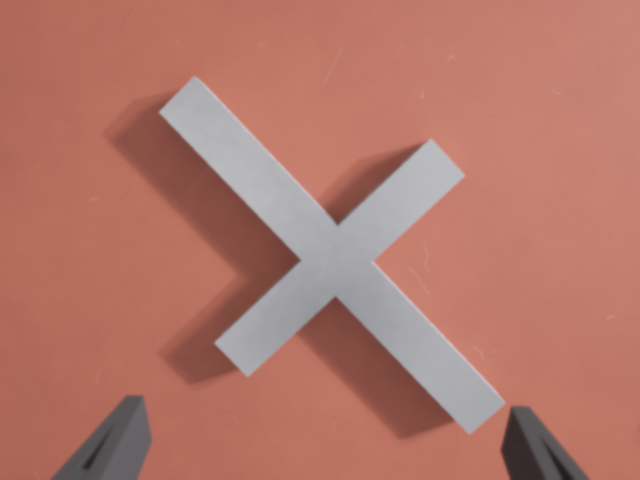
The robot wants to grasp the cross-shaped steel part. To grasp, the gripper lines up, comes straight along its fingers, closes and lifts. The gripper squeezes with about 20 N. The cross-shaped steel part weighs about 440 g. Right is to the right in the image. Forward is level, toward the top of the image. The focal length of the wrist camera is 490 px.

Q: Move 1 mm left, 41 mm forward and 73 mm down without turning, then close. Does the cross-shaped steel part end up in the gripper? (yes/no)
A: no
